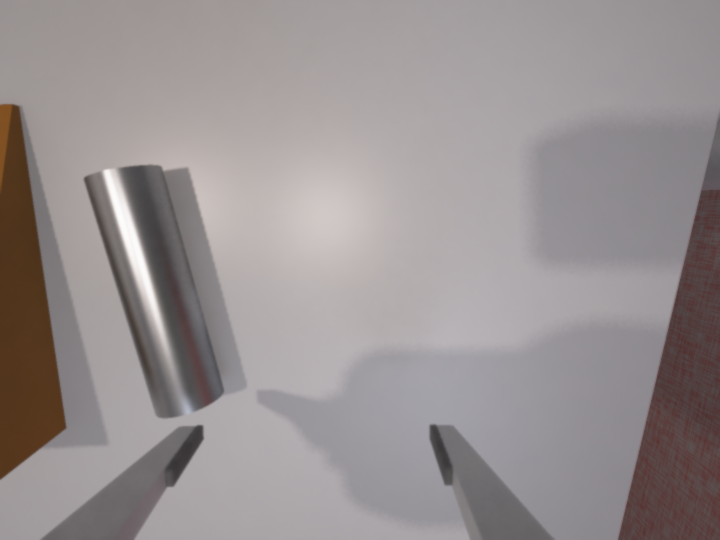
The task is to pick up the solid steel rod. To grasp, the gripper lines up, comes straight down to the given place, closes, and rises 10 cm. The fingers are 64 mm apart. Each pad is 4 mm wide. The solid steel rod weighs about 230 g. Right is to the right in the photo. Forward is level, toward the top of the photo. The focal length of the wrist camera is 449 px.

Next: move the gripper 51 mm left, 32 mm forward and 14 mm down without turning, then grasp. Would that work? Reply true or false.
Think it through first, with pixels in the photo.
Open fingertips: [46, 311] and [258, 311]
Their height above the table: 18 mm
Way in: clear.
The fingers overlap it by 4 mm from their tips.
They meet a corner or a slope.
That's too steep for friction to hold.
Answer: false

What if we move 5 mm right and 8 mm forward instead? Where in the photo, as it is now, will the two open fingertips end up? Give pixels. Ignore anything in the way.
[220, 404] and [447, 404]

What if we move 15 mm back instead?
[206, 479] and [428, 477]
